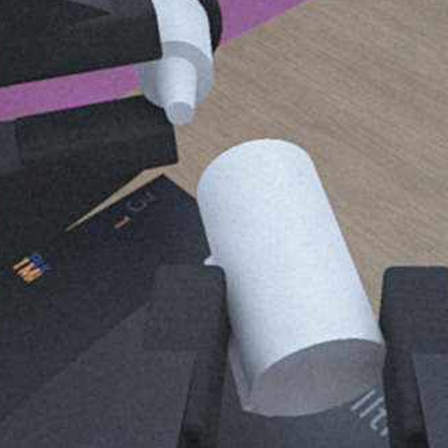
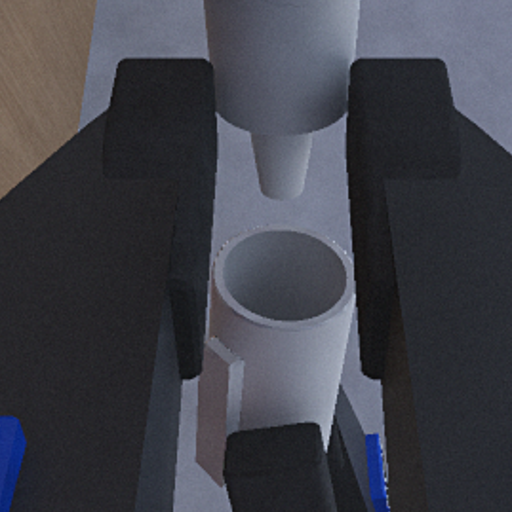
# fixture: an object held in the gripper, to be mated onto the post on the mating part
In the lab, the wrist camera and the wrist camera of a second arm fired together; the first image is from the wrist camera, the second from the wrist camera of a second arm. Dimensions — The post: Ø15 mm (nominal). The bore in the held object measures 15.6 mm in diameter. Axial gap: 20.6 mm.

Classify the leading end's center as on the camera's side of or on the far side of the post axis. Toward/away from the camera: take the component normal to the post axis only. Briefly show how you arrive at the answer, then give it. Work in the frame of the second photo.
The second photo: leading end at (284, 273), post at (281, 187)
The first photo: leading end at (256, 186), post at (180, 113)
Let g be the gap along the axis, d the offset away from the second photo's camera, and s the offset to the right in the second photo
s ≈ 0.4 mm
In the second photo it looks 10.7 mm out along the axis: 0.81 g - 0.59 d = 10.7
In the first photo it looks 9.9 mm across the axis (right is positive): 1.0 d - 0.01 s = 9.9
Solving: g = 20.4 mm, d = 9.9 mm
Final answer: Far side
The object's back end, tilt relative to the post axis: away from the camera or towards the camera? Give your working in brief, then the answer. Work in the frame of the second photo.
Leading end at (284, 273)
30 mm back along its center line: (268, 416)
If it were straight, that would be at (284, 432)
The difference has a component of 15.4 px away from the camera
At about 5.5 px/mm, that's 15.4 / 5.5 = 2.8 mm
Its back end leans asin(2.8 / 30) = 5° that way, so its leading end points towards the camera
Final answer: Away
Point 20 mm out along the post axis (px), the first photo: (190, 193)
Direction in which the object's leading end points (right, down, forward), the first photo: [-0.26, -0.82, 0.51]
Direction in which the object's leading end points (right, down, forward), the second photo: [0.08, -0.77, -0.64]
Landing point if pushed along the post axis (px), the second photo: (285, 136)
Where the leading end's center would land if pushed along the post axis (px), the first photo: (238, 105)
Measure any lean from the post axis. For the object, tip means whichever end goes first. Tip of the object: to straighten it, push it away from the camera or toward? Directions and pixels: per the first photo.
Away
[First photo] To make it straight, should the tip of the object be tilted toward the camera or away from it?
The tip should be tilted 5° away from the camera.
